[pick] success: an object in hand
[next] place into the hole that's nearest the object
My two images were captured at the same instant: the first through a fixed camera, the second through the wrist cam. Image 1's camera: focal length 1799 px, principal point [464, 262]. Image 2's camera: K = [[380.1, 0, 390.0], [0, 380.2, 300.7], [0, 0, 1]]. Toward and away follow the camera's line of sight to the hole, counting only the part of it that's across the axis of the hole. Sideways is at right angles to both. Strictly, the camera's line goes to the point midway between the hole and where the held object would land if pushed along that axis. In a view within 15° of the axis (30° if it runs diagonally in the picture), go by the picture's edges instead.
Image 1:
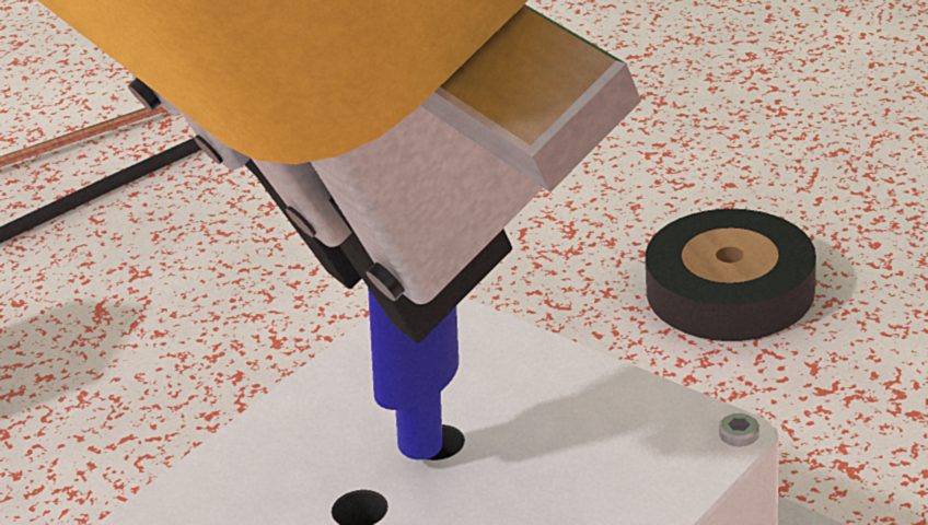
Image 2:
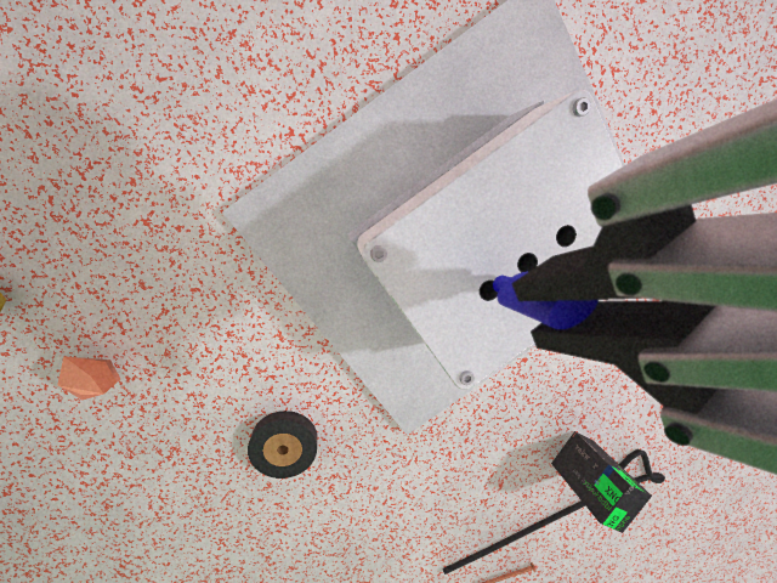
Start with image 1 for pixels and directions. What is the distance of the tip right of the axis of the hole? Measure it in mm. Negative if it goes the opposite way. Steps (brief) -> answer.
Tip at [420, 444], hole at [437, 442]
Gap along the axis ≈ 3.0 mm
Pushed straight in, it lands at [422, 460]
Its miss has a component of 17.5 px left
Scale that way ≈ 6.85 px/mm
Offset = 17.5 / 6.85 = 2.6 mm
=> -2.6
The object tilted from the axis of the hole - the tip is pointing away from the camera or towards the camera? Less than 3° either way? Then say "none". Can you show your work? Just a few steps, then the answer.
If it were straight, the object would be seen about 50° from end-on
It's seen about 45° from end-on
Its back end leans 50 - 45 = 5° towards the camera, so its tip points away from the camera
=> away
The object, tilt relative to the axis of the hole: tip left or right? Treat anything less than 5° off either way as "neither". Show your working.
Tip at [420, 444]
10 mm back along its center line: [417, 394]
If it were straight, that would be at [412, 390]
The difference has a component of 4.2 px right
At about 7.1 px/mm, that's 4.2 / 7.1 = 0.6 mm
Its back end leans asin(0.6 / 10) = 3° that way, so its tip points left
=> neither
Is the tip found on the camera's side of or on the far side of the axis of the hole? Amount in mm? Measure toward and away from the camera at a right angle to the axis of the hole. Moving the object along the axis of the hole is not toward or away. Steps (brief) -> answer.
Image 1: tip at [420, 444], hole at [437, 442]
Image 2: tip at [501, 284], hole at [489, 290]
Let g be the gap along the axis, d the offset away from image 1's camera, and s the offset to the right in image 1
s ≈ -2.6 mm
In image 1 it looks 0.0 mm out along the axis: 0.77 g + 0.64 d = 0.0
In image 2 it looks -4.3 mm across the axis (down is positive): 0.93 d + 0.36 s = -4.3
Solving: g = 3.0 mm, d = -3.6 mm
=> 3.6 mm to the camera's side
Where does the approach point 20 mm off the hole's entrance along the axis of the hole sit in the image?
[423, 333]
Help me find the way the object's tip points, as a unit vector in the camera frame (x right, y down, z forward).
[0.02, 0.77, 0.64]
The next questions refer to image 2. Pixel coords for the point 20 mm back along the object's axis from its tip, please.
[526, 292]
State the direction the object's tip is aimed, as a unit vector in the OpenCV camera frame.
[-0.10, -0.17, 0.98]
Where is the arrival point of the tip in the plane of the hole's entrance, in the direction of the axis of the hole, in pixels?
[497, 282]
